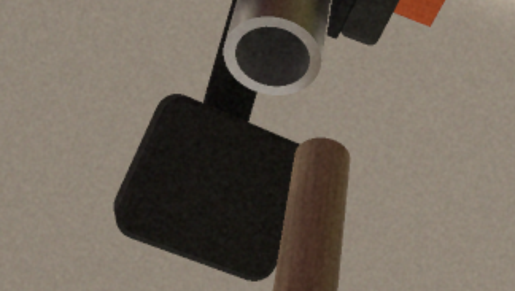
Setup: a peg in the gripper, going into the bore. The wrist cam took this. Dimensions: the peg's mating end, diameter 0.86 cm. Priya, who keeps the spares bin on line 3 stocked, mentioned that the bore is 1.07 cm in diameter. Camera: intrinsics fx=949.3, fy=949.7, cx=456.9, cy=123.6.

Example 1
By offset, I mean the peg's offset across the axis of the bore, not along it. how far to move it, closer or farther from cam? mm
closer, 15.9 mm
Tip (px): (322, 158)
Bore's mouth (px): (272, 57)
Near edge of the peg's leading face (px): (326, 138)
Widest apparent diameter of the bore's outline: 75 px
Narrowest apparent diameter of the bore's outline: 59 px
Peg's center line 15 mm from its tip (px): (313, 228)
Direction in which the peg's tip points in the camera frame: [-0.02, -0.64, 0.76]
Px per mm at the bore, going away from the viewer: 5.5
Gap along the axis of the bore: 2.4 mm
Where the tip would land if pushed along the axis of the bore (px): (323, 148)
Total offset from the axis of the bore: 18.7 mm
